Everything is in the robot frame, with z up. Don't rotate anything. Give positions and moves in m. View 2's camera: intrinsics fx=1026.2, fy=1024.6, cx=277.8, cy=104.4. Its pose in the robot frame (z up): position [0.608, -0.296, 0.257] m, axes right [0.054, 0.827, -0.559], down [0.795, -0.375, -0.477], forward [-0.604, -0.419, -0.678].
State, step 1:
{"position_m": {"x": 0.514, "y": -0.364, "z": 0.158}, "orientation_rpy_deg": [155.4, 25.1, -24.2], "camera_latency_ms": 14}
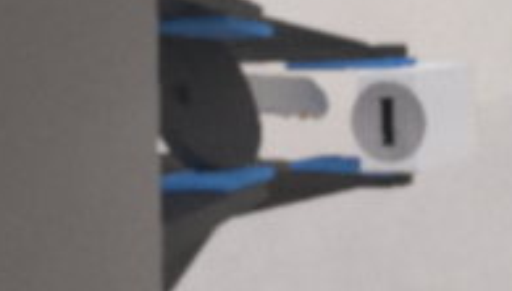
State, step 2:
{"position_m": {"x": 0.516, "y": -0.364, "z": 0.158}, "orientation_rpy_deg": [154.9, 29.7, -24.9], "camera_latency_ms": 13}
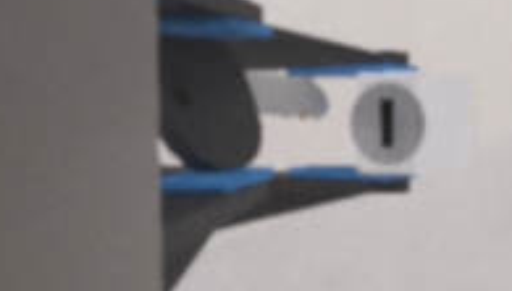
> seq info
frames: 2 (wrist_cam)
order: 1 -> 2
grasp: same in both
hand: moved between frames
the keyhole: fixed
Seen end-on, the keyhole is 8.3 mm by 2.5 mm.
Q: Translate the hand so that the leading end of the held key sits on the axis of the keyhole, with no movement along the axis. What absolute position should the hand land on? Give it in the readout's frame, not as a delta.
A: {"x": 0.523, "y": -0.356, "z": 0.155}

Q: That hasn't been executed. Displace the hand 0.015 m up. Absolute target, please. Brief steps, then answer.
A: Now at {"x": 0.516, "y": -0.364, "z": 0.158}
Move by {"x": 0.000, "y": 0.000, "z": 0.015}
x: 0.516 + 0.000 = 0.516
y: -0.364 + 0.000 = -0.364
z: 0.158 + 0.015 = 0.173
=> {"x": 0.516, "y": -0.364, "z": 0.173}
